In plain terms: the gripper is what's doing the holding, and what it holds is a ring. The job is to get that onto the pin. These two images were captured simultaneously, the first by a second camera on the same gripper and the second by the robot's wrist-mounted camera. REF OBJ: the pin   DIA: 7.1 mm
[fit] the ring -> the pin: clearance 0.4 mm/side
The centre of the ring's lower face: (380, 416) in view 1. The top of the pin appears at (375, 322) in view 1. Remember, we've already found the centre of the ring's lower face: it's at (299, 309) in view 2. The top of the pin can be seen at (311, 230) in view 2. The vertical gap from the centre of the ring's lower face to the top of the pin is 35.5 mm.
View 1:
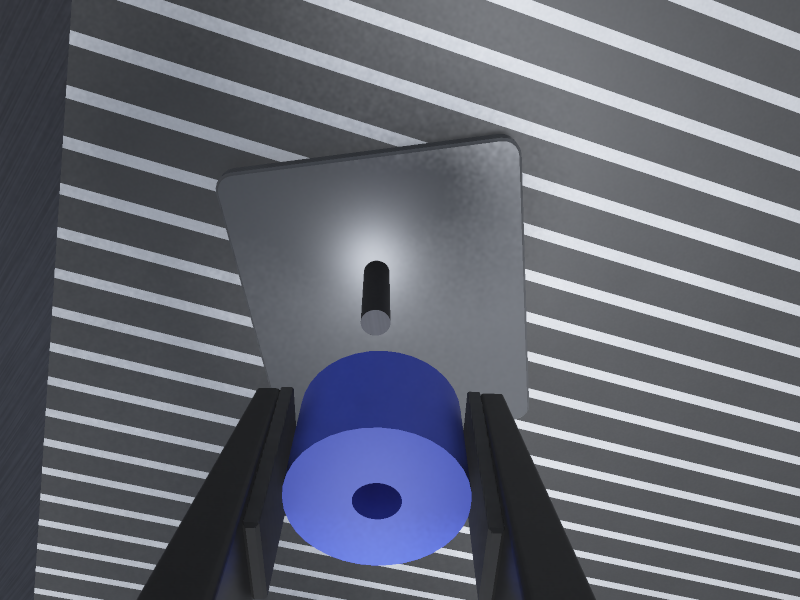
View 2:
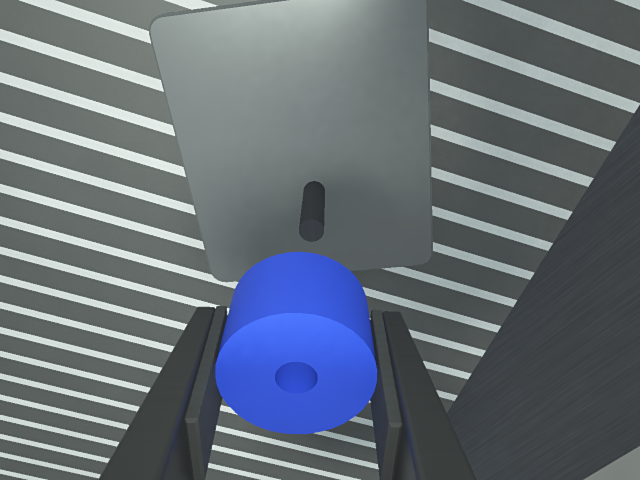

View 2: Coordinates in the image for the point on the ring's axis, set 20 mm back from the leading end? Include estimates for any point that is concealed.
(296, 375)
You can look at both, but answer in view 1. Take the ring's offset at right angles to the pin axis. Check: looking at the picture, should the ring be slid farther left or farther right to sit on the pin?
Farther left
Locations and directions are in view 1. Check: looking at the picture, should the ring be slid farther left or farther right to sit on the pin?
Farther left
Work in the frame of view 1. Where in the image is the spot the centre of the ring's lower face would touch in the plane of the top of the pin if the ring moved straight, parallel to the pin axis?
(381, 320)
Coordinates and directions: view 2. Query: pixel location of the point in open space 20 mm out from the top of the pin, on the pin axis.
(308, 269)
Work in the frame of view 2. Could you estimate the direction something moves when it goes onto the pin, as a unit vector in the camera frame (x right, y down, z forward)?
[0.03, -0.47, 0.88]
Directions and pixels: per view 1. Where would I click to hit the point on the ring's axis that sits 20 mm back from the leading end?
(377, 498)
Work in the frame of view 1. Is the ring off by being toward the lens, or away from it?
Toward the lens, 0.7 mm.
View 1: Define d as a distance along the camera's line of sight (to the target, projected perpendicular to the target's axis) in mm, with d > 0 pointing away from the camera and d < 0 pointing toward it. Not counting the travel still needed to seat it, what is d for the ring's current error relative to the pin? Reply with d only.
-0.7
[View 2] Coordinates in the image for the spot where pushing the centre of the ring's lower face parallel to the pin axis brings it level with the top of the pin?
(306, 232)
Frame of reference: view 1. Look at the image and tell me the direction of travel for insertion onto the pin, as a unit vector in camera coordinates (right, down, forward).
[-0.02, -0.48, 0.88]
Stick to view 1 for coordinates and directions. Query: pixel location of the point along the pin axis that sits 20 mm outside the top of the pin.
(374, 371)
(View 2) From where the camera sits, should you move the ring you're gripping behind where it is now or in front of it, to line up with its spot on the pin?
In front
